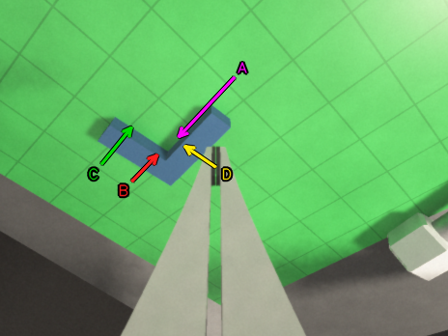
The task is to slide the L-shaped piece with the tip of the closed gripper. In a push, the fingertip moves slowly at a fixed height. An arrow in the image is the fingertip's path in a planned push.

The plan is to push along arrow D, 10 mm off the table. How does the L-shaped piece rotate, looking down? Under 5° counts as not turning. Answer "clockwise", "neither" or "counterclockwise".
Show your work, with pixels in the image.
The push goes from (215, 166) to (185, 146).
In the image, it goes mostly left.
The center of mass is at (167, 147).
The push's line passes above the center of mass.
Pushing left, above the center of mass, turns it counterclockwise.
Answer: counterclockwise
